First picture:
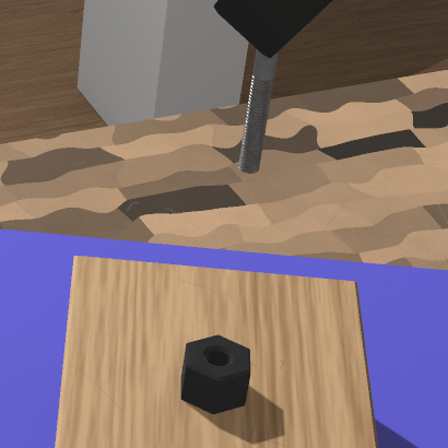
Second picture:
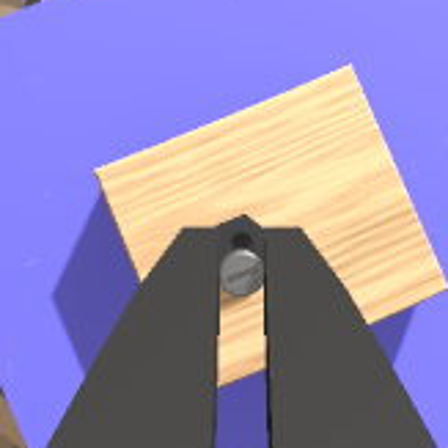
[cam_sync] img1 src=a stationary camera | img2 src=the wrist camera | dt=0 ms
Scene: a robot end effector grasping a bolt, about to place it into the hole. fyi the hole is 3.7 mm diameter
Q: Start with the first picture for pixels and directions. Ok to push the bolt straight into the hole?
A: Yes. It's lined up and straight, so guide it straight in.

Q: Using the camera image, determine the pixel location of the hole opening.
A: [218, 355]

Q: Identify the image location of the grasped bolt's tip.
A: [248, 168]

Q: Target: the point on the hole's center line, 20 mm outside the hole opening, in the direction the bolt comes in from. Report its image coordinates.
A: [236, 247]

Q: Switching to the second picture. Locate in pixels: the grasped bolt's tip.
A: [242, 258]

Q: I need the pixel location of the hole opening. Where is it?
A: [240, 245]

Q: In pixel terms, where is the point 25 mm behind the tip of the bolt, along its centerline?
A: [241, 272]

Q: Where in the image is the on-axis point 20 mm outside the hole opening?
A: [240, 252]

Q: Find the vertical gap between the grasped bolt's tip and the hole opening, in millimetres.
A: 33.4 mm

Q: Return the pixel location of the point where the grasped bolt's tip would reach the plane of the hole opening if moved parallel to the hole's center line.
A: [242, 244]

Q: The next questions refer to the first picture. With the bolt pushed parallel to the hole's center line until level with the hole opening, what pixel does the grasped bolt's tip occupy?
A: [218, 354]
